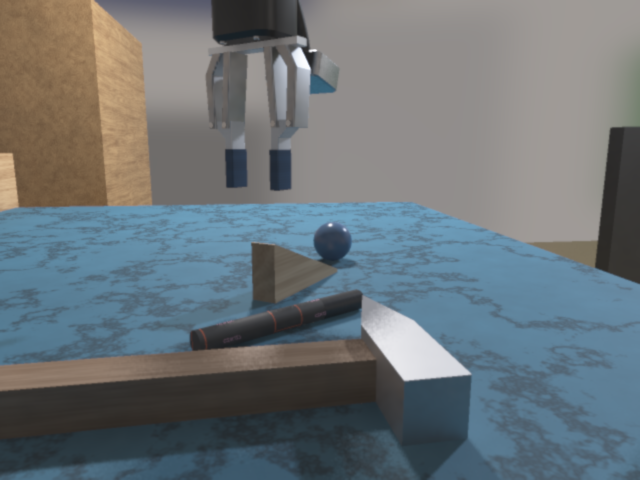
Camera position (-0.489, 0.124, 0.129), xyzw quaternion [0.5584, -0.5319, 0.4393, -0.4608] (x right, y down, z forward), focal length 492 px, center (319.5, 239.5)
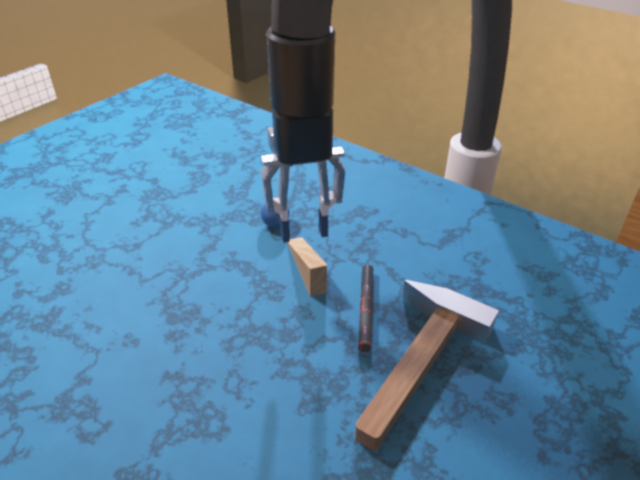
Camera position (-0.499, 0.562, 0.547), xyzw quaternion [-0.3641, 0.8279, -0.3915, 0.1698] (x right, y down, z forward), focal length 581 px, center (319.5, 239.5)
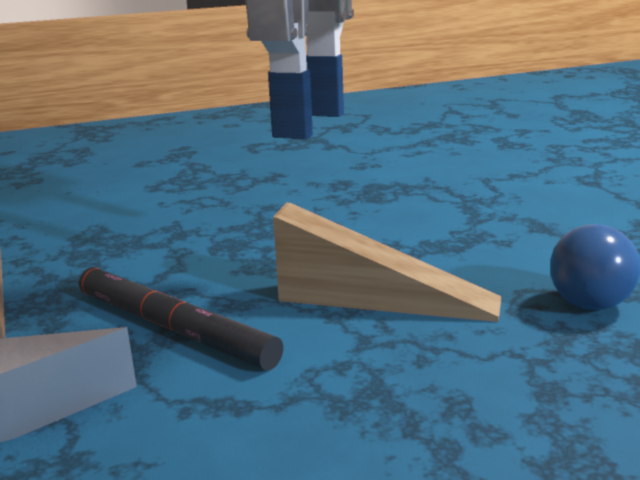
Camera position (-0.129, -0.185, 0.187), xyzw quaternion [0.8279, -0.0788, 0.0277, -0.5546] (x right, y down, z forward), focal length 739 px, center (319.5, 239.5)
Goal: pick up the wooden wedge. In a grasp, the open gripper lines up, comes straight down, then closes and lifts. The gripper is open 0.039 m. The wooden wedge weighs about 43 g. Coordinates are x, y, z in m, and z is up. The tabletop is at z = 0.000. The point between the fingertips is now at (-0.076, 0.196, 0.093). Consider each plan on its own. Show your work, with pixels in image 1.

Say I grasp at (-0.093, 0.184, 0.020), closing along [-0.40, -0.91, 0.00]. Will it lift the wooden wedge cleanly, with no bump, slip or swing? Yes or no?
Open fingertips: (251, 275) and (290, 280)
Their height above the table: 0.020 m
Way in: clear.
The fingers overlap it by 0.030 m from their tips.
Width at the pads: 0.022 m
Once gripped, the pads press on it head-on.
Weight: about 43 g
Center of mass: (289, 271), 0.038 m horizontally from the middle of where it's gripped
The pads can hold that.
Answer: Yes

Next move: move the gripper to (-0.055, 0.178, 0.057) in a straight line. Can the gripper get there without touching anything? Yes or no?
Path of the gripper's tip: (258, 188) to (282, 227)
Height above the table: 0.093 m to 0.057 m
Nothing is in the way.
Answer: Yes

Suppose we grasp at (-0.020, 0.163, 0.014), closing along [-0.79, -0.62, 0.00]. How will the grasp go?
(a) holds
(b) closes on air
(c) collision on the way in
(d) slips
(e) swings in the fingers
Open fingertips: (292, 260) and (314, 268)
Their height above the table: 0.014 m
Way in: a finger hits the wooden wedge at (310, 258).
Answer: c

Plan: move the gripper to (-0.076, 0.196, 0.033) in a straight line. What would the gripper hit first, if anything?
Path of the gripper's tip: (258, 188) to (259, 257)
Height above the table: 0.093 m to 0.033 m
After 0.045 m, a finger hits the wooden wedge at (276, 245).
Answer: The wooden wedge

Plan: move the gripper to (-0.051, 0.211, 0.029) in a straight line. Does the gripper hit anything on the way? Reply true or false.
Path of the gripper's tip: (258, 188) to (248, 255)
Height above the table: 0.093 m to 0.029 m
After 0.055 m, a finger hits the wooden wedge at (267, 246).
Answer: true

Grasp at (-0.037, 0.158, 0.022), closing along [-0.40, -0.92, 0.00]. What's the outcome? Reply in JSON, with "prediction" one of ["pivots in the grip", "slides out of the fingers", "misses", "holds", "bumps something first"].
Open fingertips: (288, 258) and (325, 262)
Their height above the table: 0.022 m
Way in: clear.
The fingers overlap it by 0.005 m from their tips.
Width at the pads: 0.023 m
Once gripped, the pads press on it about 5° from head-on.
Weight: about 43 g
Center of mass: (289, 271), 0.022 m horizontally from the middle of where it's gripped
The pads can hold that.
Answer: {"prediction": "holds"}

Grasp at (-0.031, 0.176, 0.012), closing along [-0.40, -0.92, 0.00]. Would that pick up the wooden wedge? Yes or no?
Open fingertips: (271, 267) and (306, 271)
Their height above the table: 0.012 m
Way in: a finger hits the wooden wedge at (303, 256).
Answer: No

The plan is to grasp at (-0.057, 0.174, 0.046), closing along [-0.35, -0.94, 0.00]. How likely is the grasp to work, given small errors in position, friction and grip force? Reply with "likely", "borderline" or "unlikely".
Open fingertips: (268, 237) and (307, 241)
Their height above the table: 0.046 m
Way in: clear.
Between the pads: nothing. They close 0.009 m short of it.
Answer: unlikely
